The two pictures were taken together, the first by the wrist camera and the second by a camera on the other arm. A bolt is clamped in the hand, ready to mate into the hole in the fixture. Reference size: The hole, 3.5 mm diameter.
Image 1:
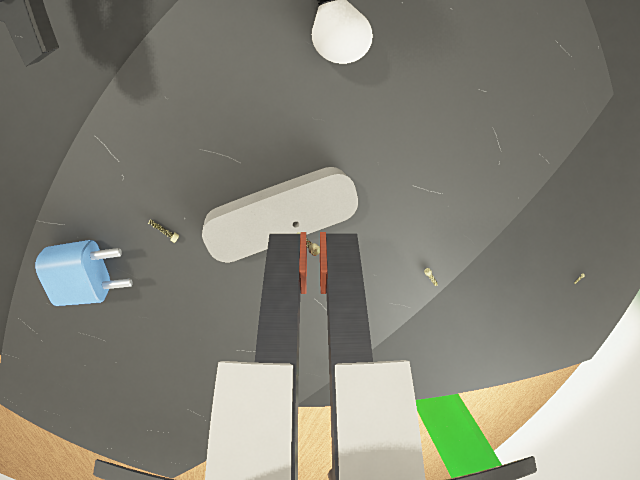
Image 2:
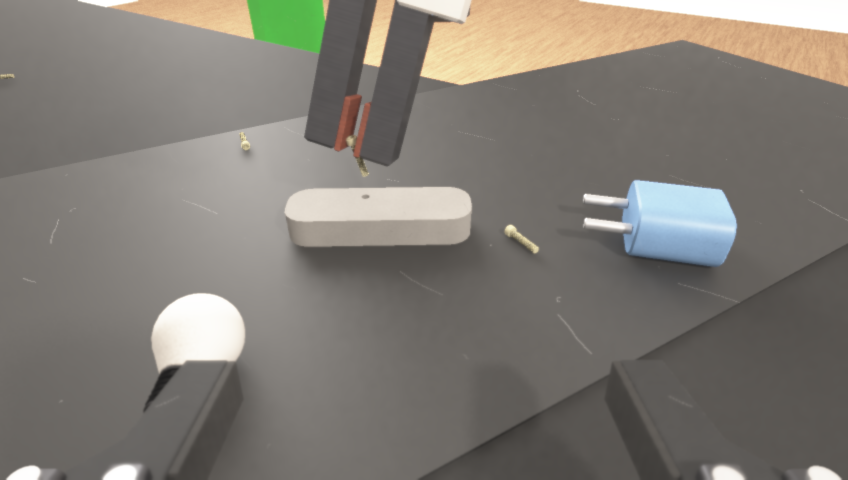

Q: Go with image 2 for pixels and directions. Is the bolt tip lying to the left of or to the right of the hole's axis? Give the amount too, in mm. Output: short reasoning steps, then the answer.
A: Tip at (365, 174), hole at (365, 196)
Gap along the axis ≈ 10.8 mm
Pushed straight in, it lands at (367, 196)
Its miss has a component of 1.8 px to the right
Scale that way ≈ 2.33 px/mm
Offset = 1.8 / 2.33 = 0.8 mm
Answer: 0.8 mm right

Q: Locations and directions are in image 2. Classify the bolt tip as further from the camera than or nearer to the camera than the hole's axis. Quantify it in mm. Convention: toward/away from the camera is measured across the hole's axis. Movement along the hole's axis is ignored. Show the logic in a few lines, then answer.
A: Image 2: tip at (365, 174), hole at (365, 196)
Image 1: tip at (298, 234), hole at (296, 224)
Let g be the gap along the axis, d the offset away from image 2's camera, and s the offset to the right in image 2
s ≈ 0.8 mm
In image 2 it looks 9.0 mm out along the axis: 0.85 g + 0.52 d = 9.0
In image 1 it looks 4.8 mm out along the axis: 0.46 g + 0.88 d + 0.08 s = 4.8
Solving: g = 10.7 mm, d = -0.2 mm
Answer: 0.2 mm nearer

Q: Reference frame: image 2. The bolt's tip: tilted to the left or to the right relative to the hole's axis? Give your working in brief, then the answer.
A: Tip at (365, 174)
10 mm back along its center line: (357, 153)
If it were straight, that would be at (363, 153)
The difference has a component of 6.6 px to the left
At about 2.47 px/mm, that's 6.6 / 2.47 = 2.7 mm
Its rear end leans asin(2.7 / 10) = 16° that way, so its tip points to the right
Answer: right
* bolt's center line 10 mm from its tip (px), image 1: (308, 243)
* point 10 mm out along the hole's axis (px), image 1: (299, 233)
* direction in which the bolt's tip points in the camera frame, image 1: [-0.49, -0.40, 0.78]
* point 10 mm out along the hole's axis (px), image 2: (363, 176)
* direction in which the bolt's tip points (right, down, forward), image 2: [0.27, 0.79, 0.54]
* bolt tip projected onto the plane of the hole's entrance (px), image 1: (294, 224)

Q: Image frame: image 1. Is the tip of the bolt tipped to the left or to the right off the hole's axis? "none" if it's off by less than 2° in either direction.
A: left
